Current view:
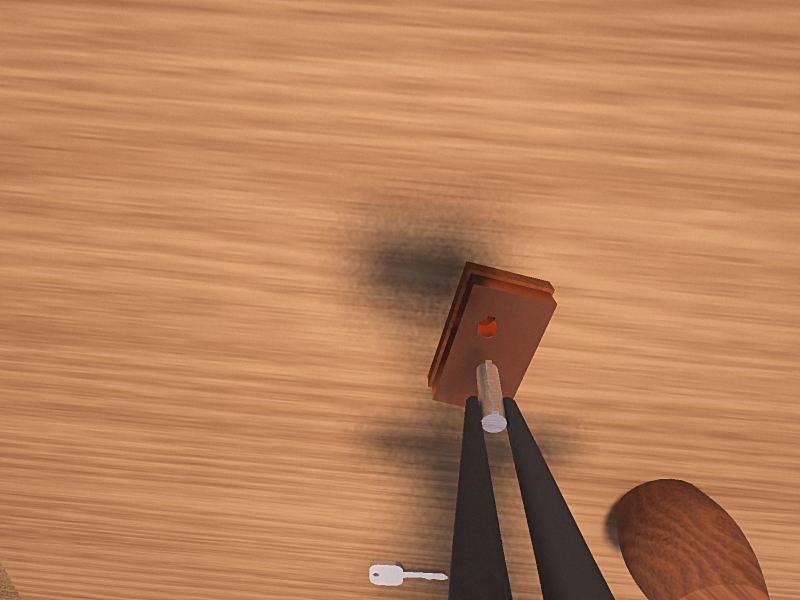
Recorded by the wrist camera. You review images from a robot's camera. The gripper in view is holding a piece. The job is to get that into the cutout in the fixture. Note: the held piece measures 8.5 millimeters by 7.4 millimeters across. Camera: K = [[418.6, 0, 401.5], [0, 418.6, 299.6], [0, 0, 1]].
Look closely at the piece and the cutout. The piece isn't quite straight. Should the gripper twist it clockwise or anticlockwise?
clockwise

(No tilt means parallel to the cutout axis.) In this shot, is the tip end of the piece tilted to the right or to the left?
It's tilted to the right.

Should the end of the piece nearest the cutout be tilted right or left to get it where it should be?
left

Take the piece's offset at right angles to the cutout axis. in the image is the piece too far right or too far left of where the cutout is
too far left

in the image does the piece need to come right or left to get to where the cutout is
right

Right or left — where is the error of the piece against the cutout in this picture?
Left
